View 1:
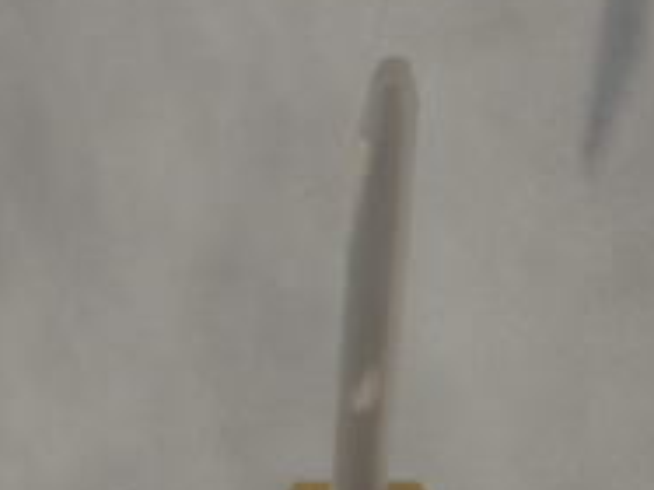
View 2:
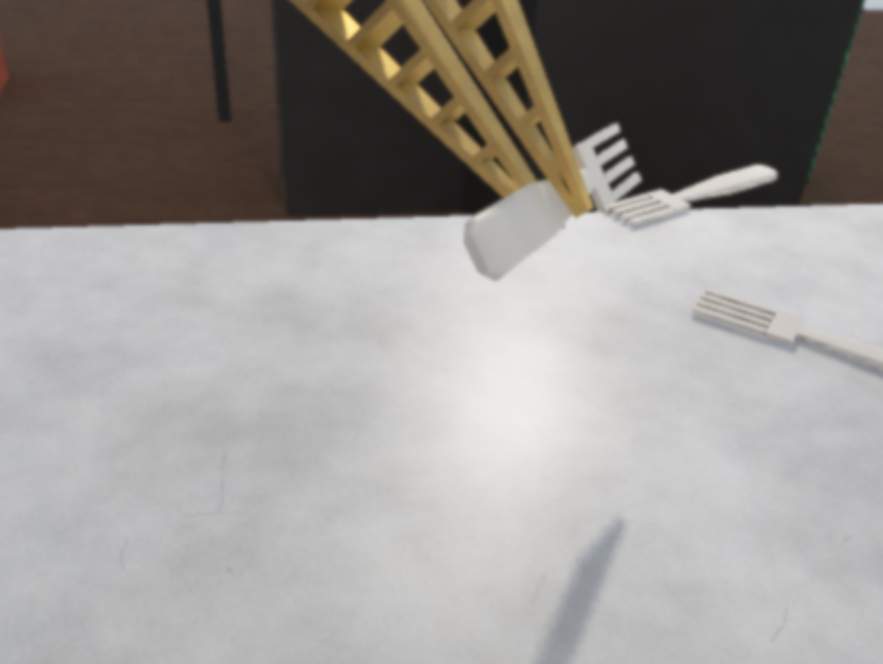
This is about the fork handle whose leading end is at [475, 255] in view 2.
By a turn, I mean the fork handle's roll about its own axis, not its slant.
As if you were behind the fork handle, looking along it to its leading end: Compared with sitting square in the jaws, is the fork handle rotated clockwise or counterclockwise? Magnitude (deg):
Counterclockwise, 11°
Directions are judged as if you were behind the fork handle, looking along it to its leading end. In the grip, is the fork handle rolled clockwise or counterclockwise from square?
Counterclockwise
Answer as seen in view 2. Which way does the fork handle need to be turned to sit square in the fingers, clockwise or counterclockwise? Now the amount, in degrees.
Counterclockwise, 11°
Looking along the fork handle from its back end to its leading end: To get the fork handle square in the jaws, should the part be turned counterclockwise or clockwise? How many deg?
Clockwise, 11°
